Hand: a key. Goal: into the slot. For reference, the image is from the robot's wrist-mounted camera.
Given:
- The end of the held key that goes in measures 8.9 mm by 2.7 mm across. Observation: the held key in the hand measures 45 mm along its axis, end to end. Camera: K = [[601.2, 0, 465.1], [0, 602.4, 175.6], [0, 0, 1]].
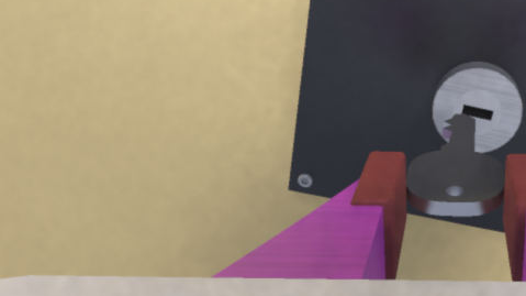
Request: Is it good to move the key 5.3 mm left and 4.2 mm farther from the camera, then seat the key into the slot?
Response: No. That move goes the wrong way. Swing the key's rear end 5° closer to the camera, pivoting on its leading end. Turn it 12° clockwise, as seen from its rear end. Shift the key 5.3 mm right and 4.2 mm farther from the camera. Then guide it straight in.
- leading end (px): (459, 117)
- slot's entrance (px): (477, 112)
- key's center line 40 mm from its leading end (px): (454, 196)
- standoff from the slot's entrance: 14.9 mm
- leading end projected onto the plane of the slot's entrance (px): (459, 100)
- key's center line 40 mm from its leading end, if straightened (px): (459, 182)
